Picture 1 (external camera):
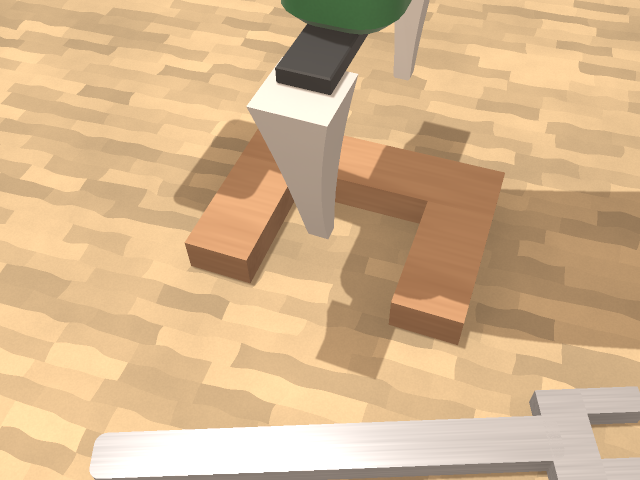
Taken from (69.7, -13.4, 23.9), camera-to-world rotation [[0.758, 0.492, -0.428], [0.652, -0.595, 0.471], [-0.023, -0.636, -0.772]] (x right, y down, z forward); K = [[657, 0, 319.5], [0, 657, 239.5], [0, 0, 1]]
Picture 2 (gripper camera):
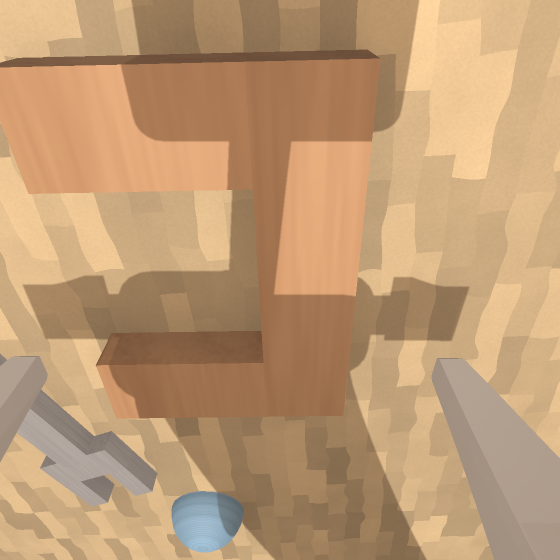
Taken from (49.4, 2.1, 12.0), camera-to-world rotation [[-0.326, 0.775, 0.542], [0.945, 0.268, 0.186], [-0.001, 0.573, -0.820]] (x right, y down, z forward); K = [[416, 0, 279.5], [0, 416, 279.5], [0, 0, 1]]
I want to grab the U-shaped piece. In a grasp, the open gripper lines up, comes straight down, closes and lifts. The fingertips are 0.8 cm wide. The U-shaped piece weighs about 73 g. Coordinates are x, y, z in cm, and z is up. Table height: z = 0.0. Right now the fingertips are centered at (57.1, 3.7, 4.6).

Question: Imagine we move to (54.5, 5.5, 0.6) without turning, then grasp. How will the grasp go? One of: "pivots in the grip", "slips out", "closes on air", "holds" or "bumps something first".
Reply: holds

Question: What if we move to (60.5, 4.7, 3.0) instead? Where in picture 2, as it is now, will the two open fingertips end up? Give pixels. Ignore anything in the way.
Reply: (94, 405) and (392, 407)

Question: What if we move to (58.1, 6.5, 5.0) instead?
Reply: (146, 424) and (510, 425)
